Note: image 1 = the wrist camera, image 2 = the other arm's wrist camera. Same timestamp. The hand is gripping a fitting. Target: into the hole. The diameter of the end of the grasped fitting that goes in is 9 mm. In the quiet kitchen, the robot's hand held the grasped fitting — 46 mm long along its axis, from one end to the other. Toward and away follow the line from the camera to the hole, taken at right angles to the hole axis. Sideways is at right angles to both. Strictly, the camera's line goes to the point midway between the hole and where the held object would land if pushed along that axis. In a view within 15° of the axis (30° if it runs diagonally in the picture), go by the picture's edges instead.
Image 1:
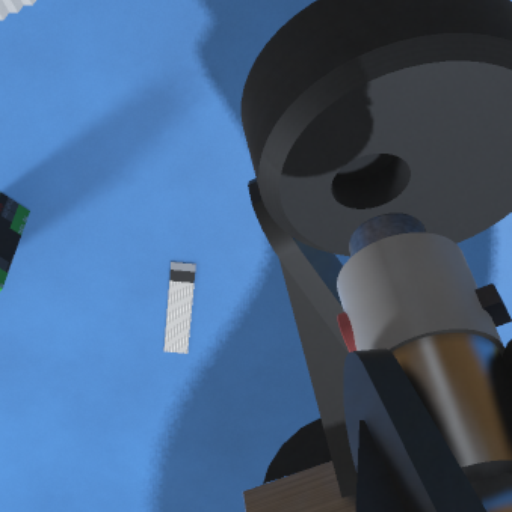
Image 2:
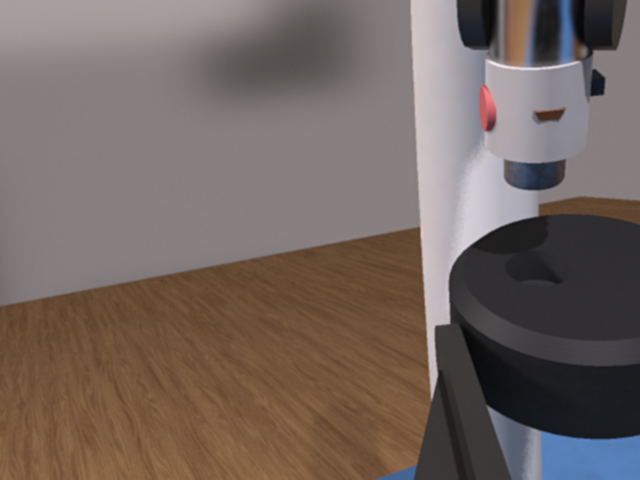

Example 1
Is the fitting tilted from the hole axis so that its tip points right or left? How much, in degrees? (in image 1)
left, 0.2°
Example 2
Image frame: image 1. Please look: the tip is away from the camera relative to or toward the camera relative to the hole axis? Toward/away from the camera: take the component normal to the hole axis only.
toward
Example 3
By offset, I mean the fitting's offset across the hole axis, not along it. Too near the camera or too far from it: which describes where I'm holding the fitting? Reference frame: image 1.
Too near the camera.
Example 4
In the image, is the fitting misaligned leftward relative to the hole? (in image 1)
Yes
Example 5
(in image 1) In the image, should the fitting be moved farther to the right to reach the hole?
Yes
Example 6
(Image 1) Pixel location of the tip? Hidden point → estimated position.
(386, 237)
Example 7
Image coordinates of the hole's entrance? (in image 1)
(370, 182)
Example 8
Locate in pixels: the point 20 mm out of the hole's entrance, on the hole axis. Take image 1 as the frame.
(415, 300)
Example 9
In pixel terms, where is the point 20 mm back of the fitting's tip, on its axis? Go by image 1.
(438, 377)
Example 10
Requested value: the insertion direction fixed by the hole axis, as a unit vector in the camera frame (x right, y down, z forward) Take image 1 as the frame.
[-0.02, -0.71, 0.70]
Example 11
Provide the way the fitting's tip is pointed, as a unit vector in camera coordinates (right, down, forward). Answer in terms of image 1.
[-0.03, -0.71, 0.70]
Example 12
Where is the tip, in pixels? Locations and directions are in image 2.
(533, 178)
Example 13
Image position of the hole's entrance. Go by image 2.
(538, 267)
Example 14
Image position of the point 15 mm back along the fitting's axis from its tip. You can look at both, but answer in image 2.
(537, 82)
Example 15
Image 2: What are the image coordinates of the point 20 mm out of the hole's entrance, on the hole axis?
(543, 150)
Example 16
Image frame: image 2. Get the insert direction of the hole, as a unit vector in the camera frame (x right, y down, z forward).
[0.13, 0.86, 0.50]
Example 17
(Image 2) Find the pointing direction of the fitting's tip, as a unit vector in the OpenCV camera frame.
[0.13, 0.86, 0.50]
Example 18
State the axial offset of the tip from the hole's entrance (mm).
13 mm
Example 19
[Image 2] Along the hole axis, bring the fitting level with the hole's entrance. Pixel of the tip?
(531, 252)
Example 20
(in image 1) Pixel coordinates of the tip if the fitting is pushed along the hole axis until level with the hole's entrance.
(357, 161)
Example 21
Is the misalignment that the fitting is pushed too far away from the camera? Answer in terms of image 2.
Yes
